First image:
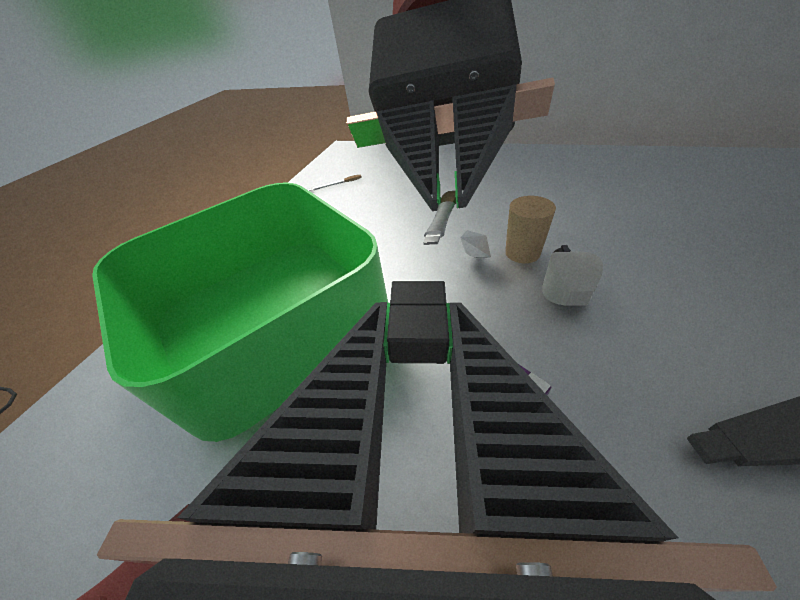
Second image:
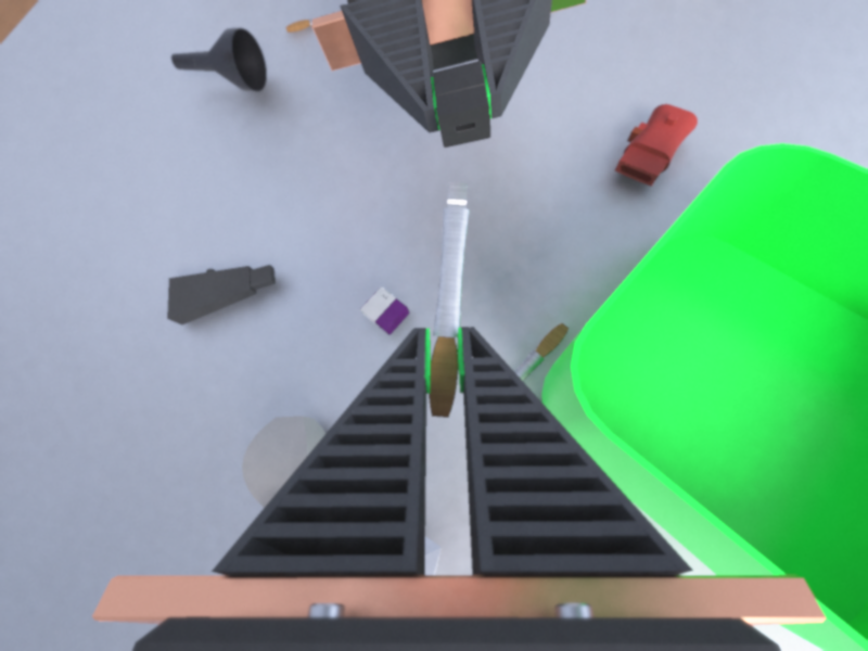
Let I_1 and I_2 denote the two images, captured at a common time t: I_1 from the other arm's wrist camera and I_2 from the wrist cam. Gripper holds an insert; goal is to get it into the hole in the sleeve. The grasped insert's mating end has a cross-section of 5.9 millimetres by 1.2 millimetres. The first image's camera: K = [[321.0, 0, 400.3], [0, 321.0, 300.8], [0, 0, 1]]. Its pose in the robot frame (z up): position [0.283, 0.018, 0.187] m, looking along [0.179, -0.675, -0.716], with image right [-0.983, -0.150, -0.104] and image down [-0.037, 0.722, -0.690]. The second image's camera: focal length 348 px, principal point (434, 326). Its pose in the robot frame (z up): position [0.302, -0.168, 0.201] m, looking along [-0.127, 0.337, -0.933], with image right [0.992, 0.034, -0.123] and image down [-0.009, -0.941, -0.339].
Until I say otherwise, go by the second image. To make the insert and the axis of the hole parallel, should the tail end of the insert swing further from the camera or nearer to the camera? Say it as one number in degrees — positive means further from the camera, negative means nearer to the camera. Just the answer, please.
-14
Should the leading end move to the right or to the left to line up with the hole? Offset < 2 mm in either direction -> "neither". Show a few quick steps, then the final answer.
Leading end at (458, 183), hole at (465, 127)
Gap along the axis ≈ 26.0 mm
Pushed straight in, it lands at (451, 126)
Its miss has a component of 13.9 px to the left
Scale that way ≈ 2.89 px/mm
Offset = 13.9 / 2.89 = 4.8 mm
Answer: right
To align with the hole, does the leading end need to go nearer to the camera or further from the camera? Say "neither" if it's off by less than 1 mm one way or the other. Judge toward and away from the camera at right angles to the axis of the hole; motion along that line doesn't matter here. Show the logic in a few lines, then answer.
The second image: leading end at (458, 183), hole at (465, 127)
The first image: leading end at (430, 243), hole at (418, 294)
Let g be the gap along the axis, d the offset away from the second image's camera, and s the offset to the right in the second image
s ≈ -4.8 mm
In the second image it looks 14.9 mm out along the axis: 0.63 g + 0.78 d + 0.02 s = 14.9
In the first image it looks 20.1 mm out along the axis: 0.73 g - 0.69 d - 0.01 s = 20.1
Solving: g = 25.9 mm, d = -1.7 mm
Answer: further
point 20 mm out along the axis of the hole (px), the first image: (418, 256)
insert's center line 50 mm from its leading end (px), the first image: (446, 205)
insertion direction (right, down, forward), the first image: [-0.04, 0.74, -0.67]
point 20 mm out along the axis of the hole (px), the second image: (471, 170)
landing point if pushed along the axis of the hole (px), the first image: (432, 290)
